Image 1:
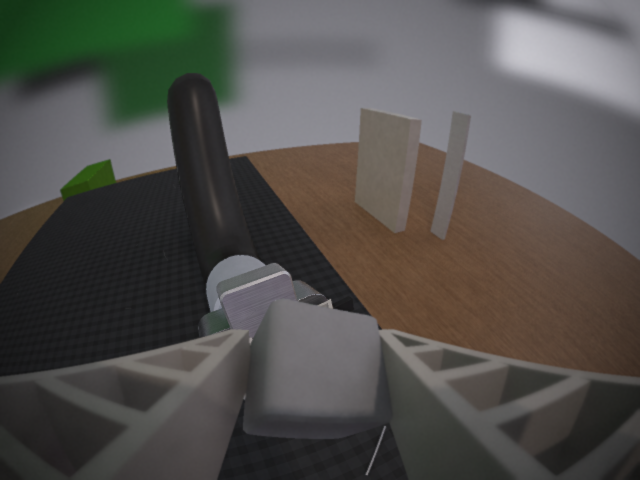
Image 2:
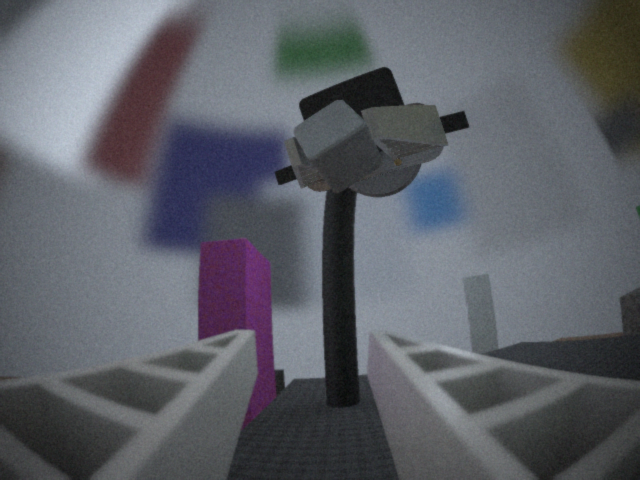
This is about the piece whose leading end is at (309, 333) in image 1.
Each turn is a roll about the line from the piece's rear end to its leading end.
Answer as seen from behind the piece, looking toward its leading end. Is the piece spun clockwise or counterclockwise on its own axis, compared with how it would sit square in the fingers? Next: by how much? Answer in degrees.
Clockwise, 22°
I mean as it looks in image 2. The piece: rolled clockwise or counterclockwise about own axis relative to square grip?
Counterclockwise
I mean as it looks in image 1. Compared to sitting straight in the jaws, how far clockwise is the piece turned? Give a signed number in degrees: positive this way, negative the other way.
22
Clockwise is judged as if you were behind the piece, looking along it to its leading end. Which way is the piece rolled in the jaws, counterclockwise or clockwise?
Clockwise
